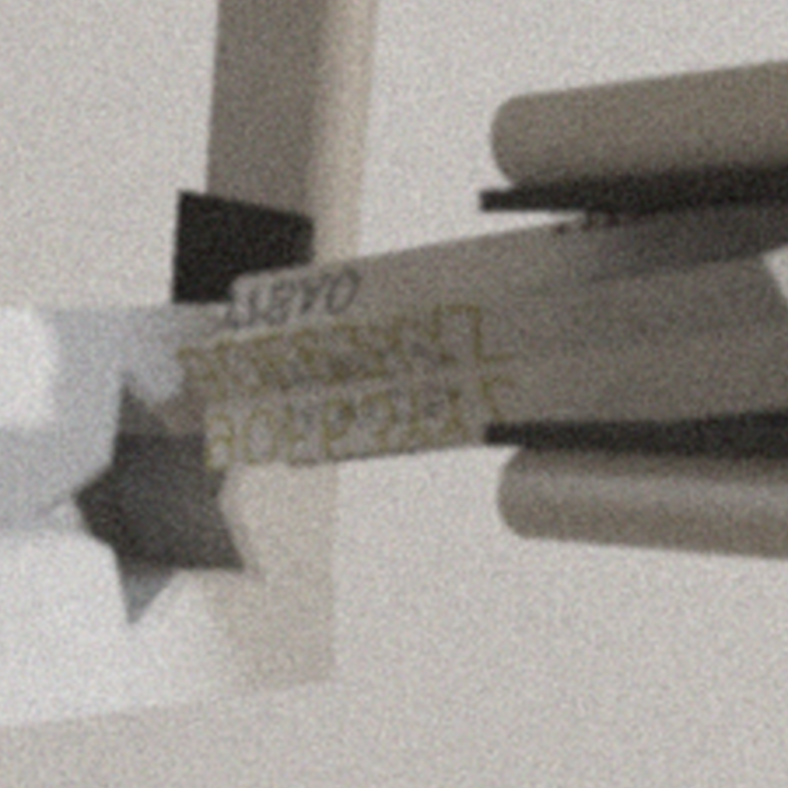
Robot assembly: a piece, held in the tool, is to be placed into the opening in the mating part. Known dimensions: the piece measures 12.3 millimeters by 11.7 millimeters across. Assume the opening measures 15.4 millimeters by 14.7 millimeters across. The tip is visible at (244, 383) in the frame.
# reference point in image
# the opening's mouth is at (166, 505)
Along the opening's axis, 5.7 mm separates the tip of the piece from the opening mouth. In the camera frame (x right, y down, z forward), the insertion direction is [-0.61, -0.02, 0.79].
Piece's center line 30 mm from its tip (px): (651, 326)
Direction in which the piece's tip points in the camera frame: [-0.75, 0.09, 0.66]
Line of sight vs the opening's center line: 33°
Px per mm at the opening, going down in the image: 15.9
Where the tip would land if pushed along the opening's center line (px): (193, 383)
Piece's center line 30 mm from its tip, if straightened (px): (579, 387)
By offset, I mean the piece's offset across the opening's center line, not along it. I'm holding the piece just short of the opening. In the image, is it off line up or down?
up
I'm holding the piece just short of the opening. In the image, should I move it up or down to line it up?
down
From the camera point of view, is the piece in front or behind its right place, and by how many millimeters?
Behind, 1.6 mm
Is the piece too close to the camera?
No.
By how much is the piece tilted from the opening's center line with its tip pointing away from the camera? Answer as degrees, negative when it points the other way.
-11
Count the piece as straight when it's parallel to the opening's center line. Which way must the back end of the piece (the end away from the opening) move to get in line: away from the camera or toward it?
Toward it
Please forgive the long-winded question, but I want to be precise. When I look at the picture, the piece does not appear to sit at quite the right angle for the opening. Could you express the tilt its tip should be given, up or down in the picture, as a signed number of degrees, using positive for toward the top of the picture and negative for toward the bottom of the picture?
+7°
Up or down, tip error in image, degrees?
Down 7°
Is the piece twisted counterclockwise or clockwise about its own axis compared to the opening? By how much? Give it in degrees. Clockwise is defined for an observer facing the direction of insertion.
Clockwise, 19°
